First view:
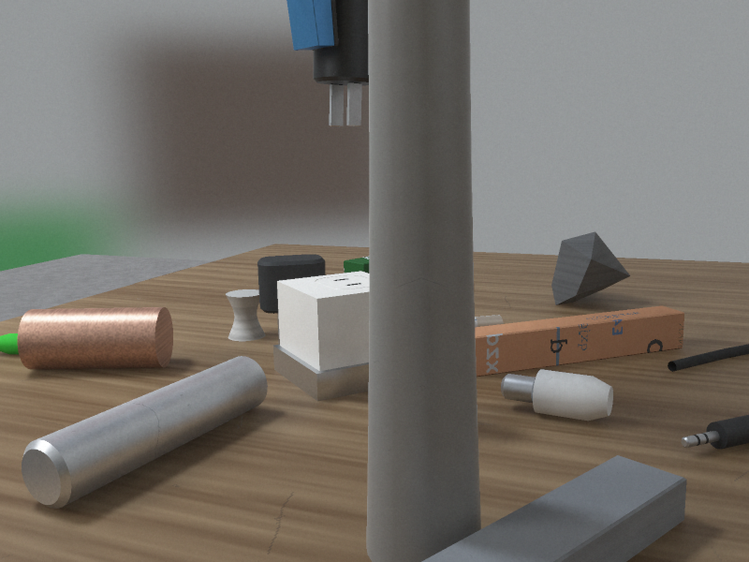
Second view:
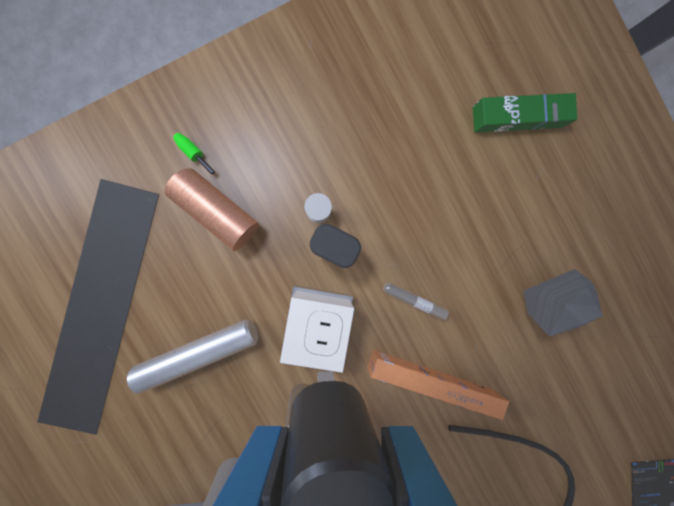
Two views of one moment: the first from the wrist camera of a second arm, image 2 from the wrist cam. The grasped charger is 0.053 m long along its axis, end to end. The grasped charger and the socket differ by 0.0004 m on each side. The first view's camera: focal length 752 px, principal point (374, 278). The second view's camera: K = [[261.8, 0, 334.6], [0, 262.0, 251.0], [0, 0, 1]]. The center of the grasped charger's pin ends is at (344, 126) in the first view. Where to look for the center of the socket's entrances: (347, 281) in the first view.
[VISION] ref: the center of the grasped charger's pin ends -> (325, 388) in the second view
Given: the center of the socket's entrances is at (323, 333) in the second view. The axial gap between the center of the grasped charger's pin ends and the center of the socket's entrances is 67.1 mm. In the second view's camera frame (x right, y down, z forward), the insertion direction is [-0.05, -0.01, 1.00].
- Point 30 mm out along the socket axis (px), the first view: (345, 213)
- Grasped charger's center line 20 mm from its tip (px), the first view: (345, 77)
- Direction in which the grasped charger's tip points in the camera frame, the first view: [-0.03, 0.99, 0.17]
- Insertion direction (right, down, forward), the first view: [0.02, 0.98, 0.19]
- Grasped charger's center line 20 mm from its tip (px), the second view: (328, 419)
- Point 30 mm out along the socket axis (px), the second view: (323, 350)
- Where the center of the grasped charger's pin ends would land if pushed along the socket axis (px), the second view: (324, 334)
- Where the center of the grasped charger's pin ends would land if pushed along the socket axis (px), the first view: (349, 282)
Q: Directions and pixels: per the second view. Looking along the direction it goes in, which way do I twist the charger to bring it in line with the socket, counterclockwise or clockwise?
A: Twist it 10° clockwise.
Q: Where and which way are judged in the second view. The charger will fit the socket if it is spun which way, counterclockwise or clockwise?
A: clockwise
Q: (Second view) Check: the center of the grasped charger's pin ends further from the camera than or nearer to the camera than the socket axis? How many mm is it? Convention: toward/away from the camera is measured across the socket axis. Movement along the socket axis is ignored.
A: 0.9 mm further
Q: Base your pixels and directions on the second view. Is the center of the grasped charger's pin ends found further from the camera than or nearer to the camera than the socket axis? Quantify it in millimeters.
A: 0.9 mm further
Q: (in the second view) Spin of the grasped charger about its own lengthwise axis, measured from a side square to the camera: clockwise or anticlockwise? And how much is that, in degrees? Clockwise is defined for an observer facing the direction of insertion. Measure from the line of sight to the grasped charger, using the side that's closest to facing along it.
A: 7 degrees clockwise
